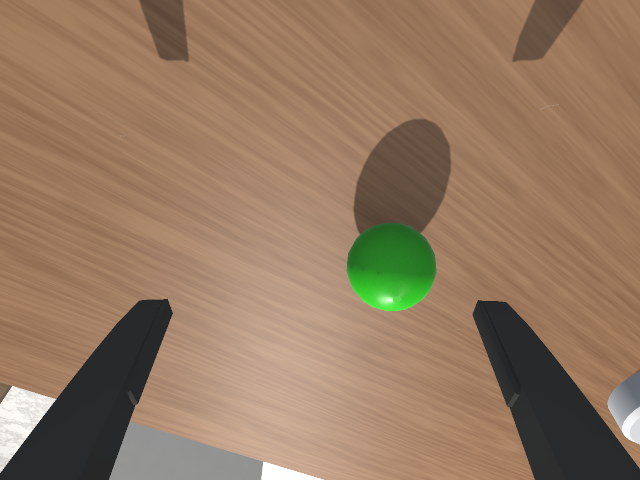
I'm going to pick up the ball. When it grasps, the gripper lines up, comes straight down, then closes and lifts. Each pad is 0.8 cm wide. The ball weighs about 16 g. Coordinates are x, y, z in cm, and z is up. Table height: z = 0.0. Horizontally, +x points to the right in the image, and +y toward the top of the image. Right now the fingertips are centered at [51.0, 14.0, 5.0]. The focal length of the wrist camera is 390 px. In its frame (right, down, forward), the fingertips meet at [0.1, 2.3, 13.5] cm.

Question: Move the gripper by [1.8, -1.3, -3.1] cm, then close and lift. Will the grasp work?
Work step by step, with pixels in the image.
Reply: Open fingertips: [241, 270] and [486, 271]
Their height above the table: 1.9 cm
Way in: clear.
The fingers overlap it by 1.8 cm from their tips.
Width at the pads: 3.6 cm
Once gripped, the pads press on it head-on.
Weight: about 16 g
Center of mass: [390, 266], 0.2 cm horizontally from the middle of where it's gripped
The pads can hold that.
Answer: Yes

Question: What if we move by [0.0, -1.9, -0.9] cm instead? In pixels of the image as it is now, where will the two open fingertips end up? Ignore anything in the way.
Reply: [189, 319] and [455, 321]

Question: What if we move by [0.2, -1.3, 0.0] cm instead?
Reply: [184, 329] and [470, 330]
